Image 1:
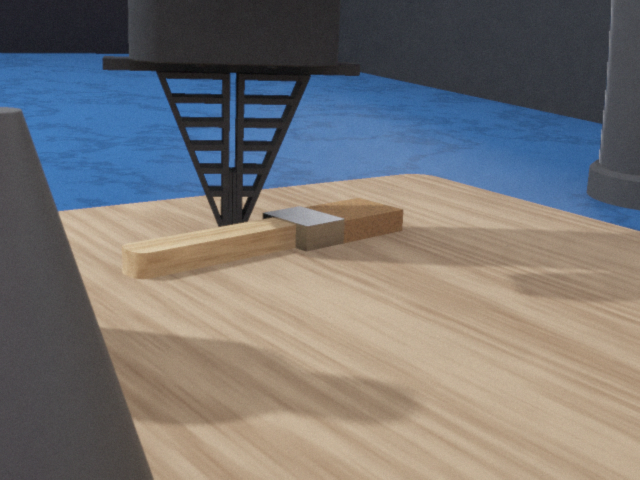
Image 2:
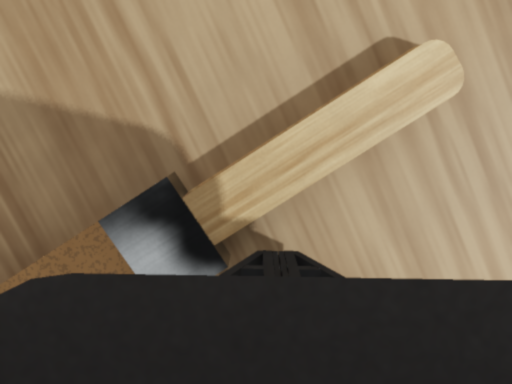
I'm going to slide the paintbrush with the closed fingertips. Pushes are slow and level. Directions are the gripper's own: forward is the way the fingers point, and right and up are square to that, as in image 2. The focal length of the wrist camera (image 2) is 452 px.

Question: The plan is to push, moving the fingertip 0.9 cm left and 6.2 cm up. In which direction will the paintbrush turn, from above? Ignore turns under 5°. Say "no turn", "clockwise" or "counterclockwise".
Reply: counterclockwise

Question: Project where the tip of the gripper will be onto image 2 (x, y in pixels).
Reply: (251, 75)

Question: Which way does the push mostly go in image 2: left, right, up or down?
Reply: up

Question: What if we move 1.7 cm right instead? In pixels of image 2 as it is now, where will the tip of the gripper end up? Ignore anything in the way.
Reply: (329, 269)

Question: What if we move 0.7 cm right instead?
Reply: (297, 269)
